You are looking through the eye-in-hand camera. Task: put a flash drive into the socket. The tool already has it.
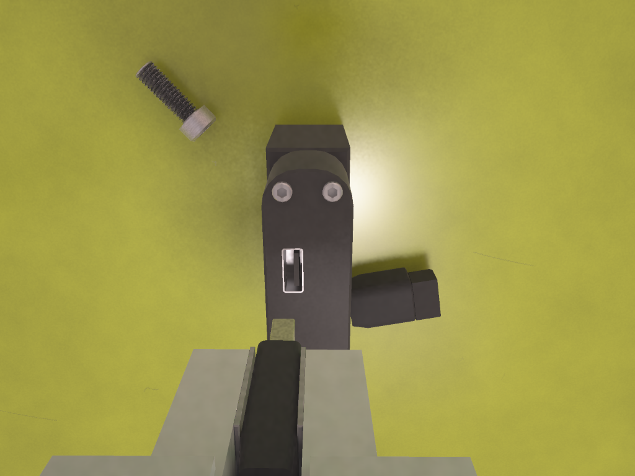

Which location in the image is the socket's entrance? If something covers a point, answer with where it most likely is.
[292, 270]

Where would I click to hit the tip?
[284, 343]

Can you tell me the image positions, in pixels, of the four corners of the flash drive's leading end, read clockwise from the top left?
[272, 318], [294, 318], [295, 368], [274, 368]

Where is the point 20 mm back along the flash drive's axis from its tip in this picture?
[277, 407]

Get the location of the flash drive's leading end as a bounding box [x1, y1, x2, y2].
[272, 318, 295, 368]

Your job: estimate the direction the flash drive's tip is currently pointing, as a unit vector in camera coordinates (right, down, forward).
[-0.01, -0.36, 0.93]

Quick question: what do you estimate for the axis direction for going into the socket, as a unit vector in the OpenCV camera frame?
[-0.01, -0.37, 0.93]

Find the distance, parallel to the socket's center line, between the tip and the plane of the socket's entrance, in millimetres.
33.4 mm

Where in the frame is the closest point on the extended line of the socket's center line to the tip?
[286, 339]

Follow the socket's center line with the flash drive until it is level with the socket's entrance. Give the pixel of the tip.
[290, 273]

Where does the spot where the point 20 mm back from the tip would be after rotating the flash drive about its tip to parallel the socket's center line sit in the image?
[278, 408]

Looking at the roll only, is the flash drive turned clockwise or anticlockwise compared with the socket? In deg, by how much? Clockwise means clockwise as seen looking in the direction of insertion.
clockwise, 1 degree

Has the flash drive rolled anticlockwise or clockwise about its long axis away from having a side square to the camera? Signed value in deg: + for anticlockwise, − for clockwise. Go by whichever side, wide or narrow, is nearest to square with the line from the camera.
6

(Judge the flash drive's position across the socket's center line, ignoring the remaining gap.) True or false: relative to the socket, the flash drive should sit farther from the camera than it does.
False

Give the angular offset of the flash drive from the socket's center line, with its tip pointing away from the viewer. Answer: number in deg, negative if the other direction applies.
1

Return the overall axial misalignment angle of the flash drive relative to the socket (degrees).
1 degree
